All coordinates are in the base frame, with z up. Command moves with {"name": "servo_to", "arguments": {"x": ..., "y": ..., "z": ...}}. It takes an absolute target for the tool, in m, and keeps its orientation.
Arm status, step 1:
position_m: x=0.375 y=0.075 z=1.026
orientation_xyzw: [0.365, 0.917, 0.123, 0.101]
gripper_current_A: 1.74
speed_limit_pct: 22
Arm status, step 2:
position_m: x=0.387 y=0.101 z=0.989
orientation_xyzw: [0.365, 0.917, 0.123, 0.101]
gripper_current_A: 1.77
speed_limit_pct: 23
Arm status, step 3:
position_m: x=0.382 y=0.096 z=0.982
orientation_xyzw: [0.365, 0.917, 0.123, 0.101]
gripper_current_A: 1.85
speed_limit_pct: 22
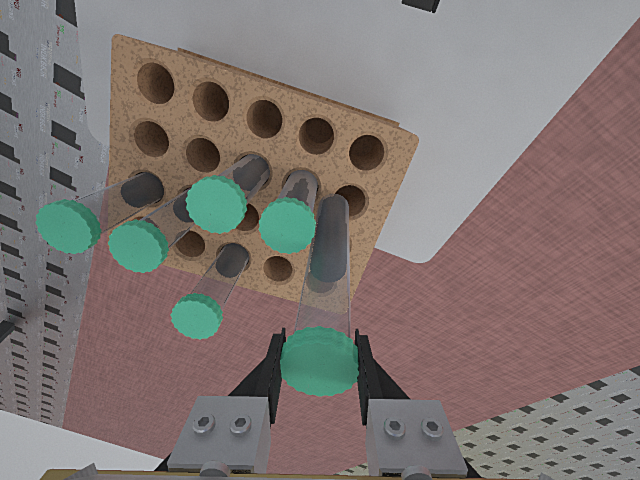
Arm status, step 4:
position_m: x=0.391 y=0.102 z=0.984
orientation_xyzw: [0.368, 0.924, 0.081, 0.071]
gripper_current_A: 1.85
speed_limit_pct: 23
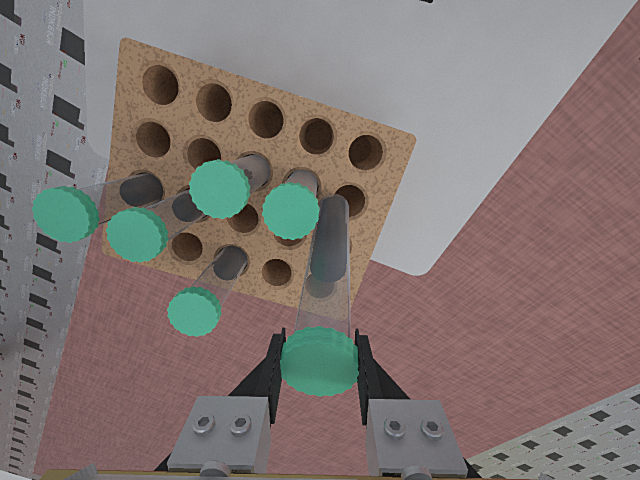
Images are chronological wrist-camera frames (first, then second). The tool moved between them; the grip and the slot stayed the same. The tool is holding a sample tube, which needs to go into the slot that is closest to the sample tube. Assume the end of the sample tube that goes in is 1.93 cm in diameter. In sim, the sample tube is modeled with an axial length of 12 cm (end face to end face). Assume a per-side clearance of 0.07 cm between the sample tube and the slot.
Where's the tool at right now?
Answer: x=0.391 y=0.102 z=0.984

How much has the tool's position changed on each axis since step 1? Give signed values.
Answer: x=0.016 y=0.027 z=-0.042

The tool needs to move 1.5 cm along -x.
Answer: {"name": "servo_to", "arguments": {"x": 0.376, "y": 0.102, "z": 0.984}}
